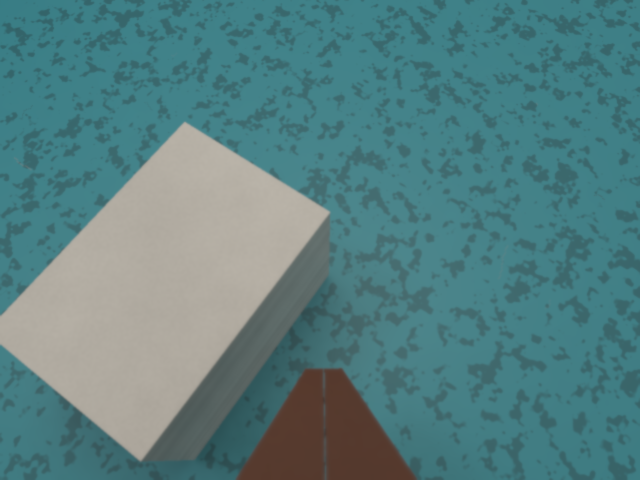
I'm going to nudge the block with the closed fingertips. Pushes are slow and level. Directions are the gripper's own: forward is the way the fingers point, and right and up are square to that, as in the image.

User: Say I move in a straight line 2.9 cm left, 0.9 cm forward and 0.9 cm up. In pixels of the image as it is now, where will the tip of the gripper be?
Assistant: (199, 335)

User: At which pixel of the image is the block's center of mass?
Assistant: (189, 297)

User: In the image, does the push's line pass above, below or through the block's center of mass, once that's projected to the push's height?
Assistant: Below it

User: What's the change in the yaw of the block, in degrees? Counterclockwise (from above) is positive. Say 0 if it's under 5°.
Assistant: -11

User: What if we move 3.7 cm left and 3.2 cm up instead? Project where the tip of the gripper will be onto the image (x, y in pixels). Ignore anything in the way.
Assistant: (139, 266)

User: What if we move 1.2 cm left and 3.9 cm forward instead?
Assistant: (283, 306)

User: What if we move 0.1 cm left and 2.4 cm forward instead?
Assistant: (318, 334)

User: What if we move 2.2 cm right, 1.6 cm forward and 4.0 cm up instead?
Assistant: (419, 201)

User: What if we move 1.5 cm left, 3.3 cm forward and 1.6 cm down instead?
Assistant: (273, 363)

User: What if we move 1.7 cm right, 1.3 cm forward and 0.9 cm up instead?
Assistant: (392, 326)
